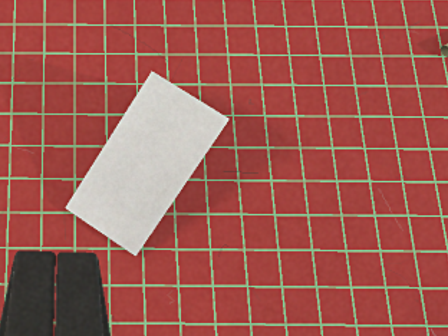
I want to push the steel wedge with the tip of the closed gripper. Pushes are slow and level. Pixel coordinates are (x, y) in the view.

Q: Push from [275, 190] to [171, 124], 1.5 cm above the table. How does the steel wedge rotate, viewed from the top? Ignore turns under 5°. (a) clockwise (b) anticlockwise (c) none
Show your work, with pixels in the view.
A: In the view, it goes mostly left.
The center of mass is at [152, 149].
The push's line passes above the center of mass.
Pushing left, above the center of mass, turns it counterclockwise.
Answer: b
